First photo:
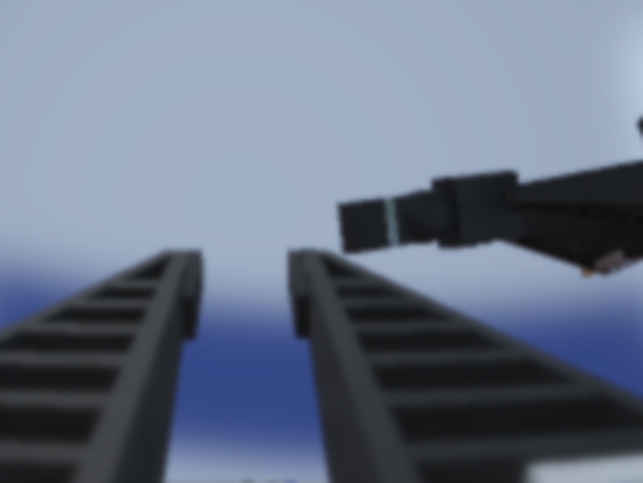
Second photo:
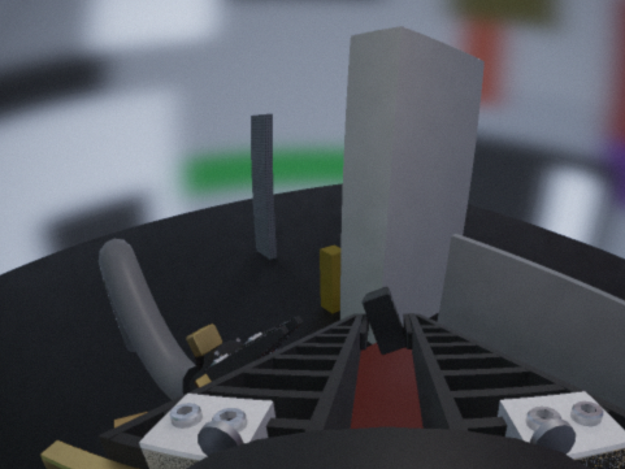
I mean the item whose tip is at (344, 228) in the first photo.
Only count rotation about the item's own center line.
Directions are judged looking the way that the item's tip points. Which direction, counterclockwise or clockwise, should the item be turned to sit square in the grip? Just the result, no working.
clockwise
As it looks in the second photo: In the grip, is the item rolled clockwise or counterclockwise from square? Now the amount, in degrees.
19° counterclockwise
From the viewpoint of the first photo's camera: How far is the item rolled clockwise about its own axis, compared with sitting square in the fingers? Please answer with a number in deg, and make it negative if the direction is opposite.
+19
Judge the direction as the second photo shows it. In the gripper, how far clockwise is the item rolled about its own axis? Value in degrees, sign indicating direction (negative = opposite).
-19
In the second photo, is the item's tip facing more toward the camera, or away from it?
away
